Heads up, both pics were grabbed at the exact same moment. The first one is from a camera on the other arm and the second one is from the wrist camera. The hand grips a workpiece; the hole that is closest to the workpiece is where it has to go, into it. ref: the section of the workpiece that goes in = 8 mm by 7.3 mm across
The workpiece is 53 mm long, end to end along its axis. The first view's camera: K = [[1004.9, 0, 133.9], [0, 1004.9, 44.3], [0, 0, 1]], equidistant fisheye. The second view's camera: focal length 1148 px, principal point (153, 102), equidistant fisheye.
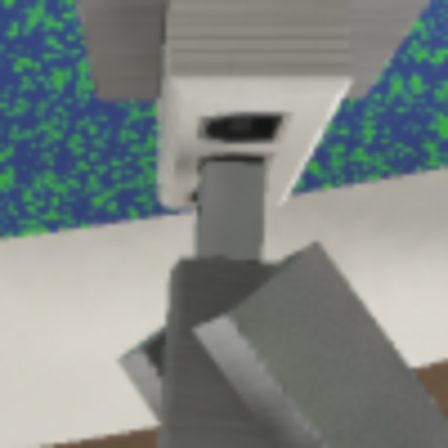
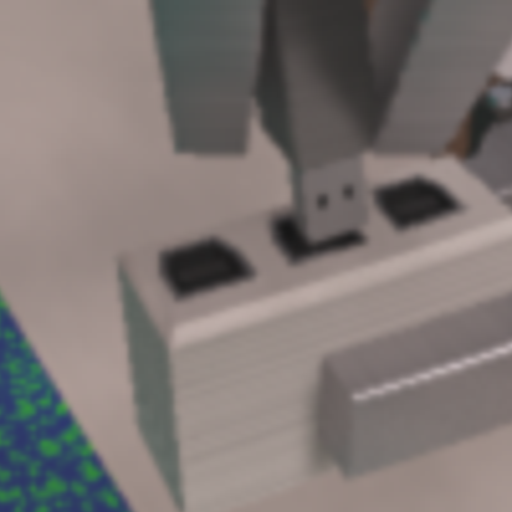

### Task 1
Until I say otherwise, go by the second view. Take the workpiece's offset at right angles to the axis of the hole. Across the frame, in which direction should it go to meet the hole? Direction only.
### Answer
left
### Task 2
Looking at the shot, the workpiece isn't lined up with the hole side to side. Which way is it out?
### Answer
Right
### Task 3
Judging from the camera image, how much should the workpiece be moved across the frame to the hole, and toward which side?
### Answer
1.9 mm toward the left
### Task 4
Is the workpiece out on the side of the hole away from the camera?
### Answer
Yes
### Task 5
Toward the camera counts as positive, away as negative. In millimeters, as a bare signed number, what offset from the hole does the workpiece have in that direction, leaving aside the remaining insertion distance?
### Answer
-1.1
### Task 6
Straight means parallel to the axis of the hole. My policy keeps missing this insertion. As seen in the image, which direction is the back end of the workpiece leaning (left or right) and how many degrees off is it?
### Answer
Left, 5.5 degrees
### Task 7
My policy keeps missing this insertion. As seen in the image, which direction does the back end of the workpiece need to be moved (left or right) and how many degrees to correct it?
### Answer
Right, 5.5 degrees
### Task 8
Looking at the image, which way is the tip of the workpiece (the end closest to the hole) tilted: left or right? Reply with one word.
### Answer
right
